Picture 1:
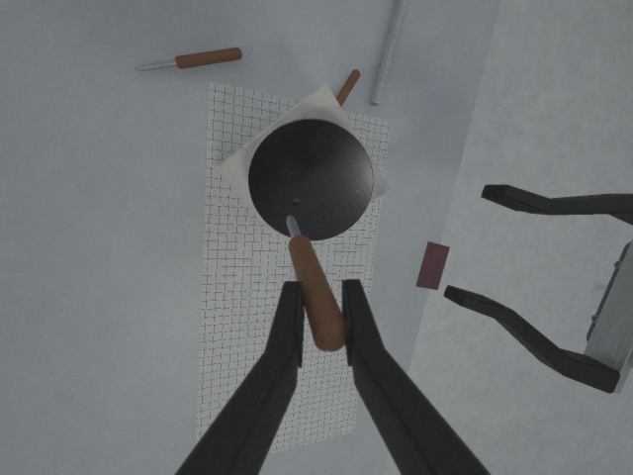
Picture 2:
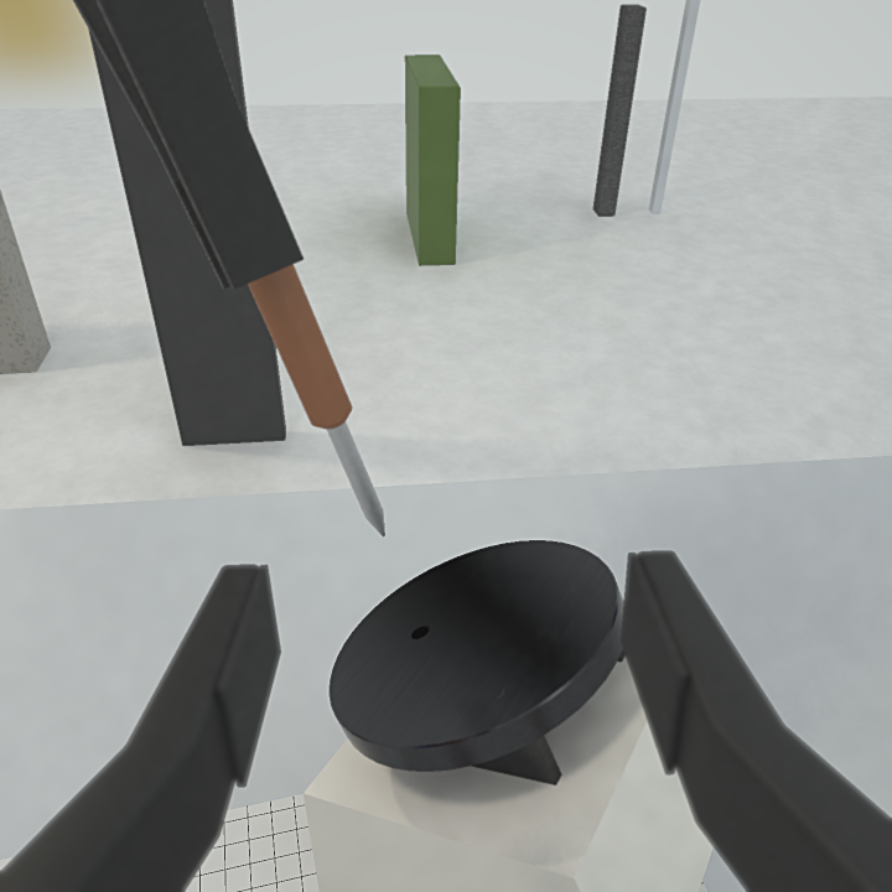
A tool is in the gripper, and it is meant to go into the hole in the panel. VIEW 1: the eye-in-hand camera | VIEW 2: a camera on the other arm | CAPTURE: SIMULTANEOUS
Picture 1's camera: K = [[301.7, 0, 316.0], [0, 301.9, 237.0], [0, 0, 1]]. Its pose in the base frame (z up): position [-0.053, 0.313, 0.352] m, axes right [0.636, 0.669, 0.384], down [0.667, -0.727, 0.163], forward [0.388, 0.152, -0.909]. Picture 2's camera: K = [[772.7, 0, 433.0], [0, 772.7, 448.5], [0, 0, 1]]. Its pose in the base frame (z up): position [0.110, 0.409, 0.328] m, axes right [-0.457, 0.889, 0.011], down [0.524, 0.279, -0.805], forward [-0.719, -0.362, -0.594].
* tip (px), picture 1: [288, 215]
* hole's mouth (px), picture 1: [296, 202]
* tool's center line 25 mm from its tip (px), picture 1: [295, 235]
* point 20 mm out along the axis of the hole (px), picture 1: [294, 215]
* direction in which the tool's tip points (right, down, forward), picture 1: [-0.21, -0.42, 0.88]
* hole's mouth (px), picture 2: [420, 632]
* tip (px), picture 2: [383, 535]
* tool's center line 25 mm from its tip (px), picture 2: [348, 452]
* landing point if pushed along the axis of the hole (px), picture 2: [426, 623]
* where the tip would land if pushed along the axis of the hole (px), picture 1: [292, 198]

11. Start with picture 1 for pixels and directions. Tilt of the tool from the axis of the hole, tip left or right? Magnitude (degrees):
11° left

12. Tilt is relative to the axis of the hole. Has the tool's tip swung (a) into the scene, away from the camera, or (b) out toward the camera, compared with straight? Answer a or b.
a

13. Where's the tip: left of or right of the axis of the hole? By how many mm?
2.6 mm left

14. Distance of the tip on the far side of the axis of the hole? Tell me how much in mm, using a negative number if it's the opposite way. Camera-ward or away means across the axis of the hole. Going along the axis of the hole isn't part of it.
-2.2

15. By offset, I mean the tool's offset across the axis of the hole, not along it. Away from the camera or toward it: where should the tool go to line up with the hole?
Away from it
